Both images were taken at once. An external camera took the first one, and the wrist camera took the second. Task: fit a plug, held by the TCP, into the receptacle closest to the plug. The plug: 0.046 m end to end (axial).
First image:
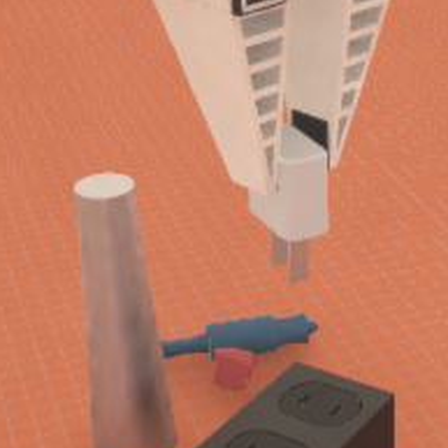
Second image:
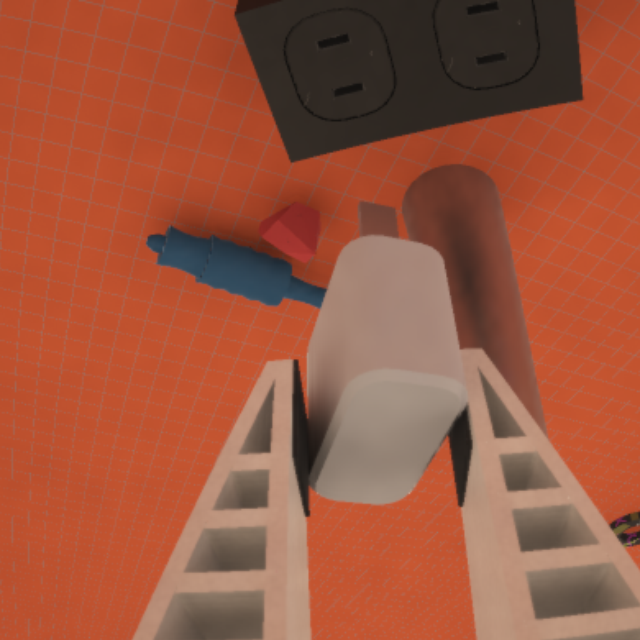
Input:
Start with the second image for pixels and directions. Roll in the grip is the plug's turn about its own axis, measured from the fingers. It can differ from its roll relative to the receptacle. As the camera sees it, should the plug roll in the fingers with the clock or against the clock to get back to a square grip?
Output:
against the clock

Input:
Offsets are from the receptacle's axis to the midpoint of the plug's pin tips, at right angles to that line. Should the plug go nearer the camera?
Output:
Yes

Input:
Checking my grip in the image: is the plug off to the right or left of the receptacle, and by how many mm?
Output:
Right, 2.3 mm

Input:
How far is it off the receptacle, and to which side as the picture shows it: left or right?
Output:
2.3 mm to the right

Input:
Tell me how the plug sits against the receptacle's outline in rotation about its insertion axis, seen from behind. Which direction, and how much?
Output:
Clockwise, 30 degrees

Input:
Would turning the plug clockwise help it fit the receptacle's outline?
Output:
No.
